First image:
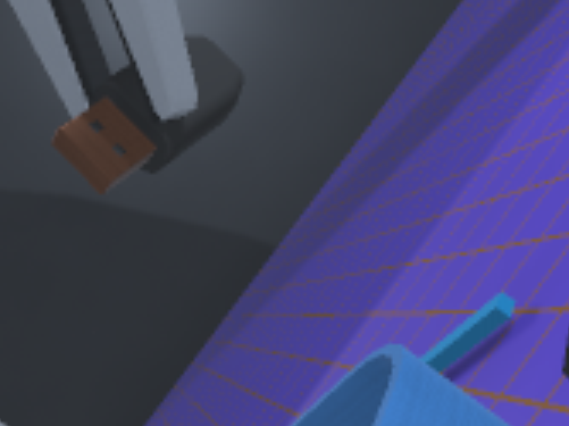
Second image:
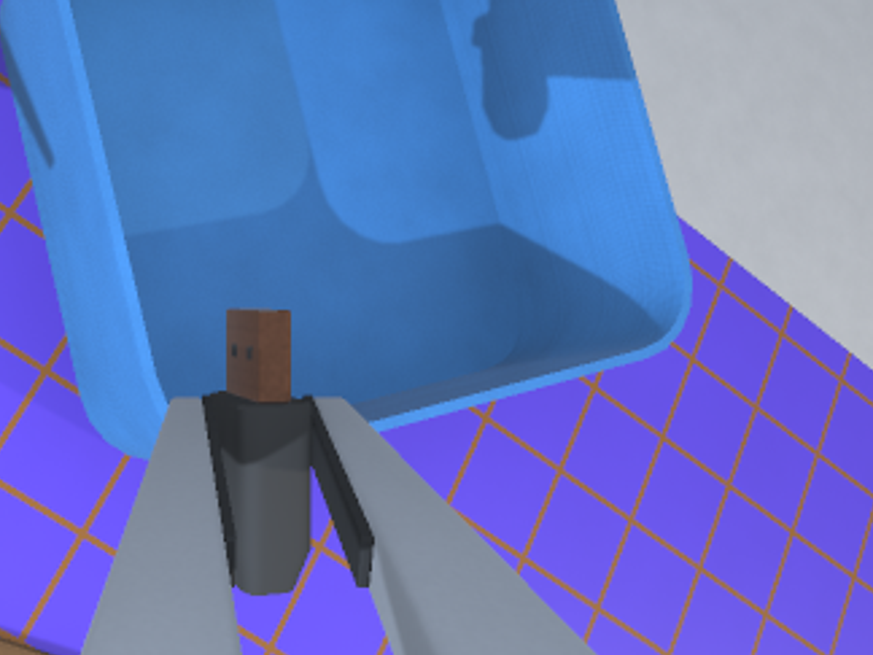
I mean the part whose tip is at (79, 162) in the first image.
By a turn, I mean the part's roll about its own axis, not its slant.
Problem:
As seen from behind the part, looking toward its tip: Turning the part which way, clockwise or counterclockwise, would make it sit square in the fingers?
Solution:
counterclockwise
